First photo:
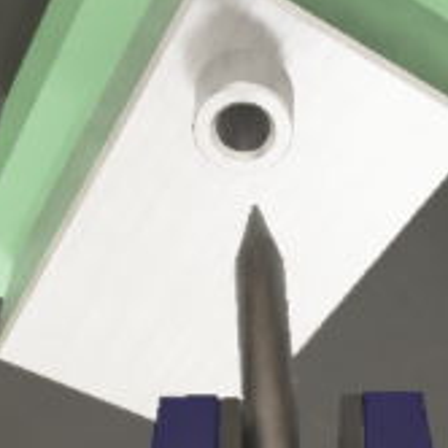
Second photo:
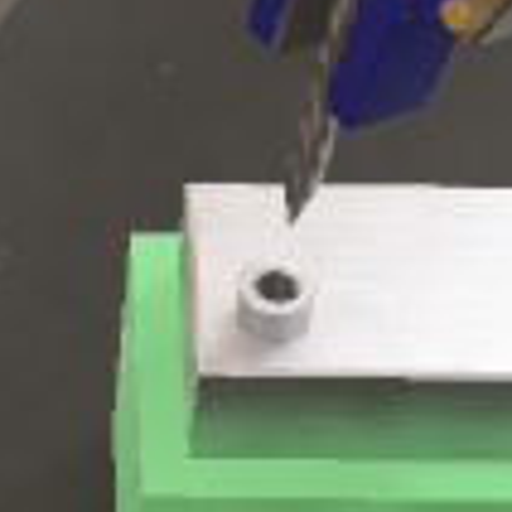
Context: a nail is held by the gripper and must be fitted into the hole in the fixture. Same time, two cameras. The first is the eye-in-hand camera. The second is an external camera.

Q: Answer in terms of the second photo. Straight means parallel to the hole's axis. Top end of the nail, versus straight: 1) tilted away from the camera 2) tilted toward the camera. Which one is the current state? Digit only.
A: 1
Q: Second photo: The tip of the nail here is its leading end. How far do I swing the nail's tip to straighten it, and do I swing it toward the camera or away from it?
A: 11°, away from the camera
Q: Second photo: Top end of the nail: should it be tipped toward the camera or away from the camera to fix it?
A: toward
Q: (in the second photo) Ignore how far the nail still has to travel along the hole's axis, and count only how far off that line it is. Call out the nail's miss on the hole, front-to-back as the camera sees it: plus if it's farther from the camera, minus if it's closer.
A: +3 mm
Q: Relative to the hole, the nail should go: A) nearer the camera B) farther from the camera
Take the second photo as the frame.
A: A
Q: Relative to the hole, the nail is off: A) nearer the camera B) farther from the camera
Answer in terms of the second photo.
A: B
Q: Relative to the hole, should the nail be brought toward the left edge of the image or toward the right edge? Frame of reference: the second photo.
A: It should be brought toward the left edge.
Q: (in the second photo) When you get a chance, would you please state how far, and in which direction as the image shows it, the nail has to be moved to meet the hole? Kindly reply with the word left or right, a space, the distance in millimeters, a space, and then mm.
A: left 1 mm
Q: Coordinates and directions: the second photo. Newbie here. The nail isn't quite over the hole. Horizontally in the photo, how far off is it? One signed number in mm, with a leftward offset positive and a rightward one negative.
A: -1 mm
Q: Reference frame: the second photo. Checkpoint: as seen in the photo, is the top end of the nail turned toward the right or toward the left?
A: right
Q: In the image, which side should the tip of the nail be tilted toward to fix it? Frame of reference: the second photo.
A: Right
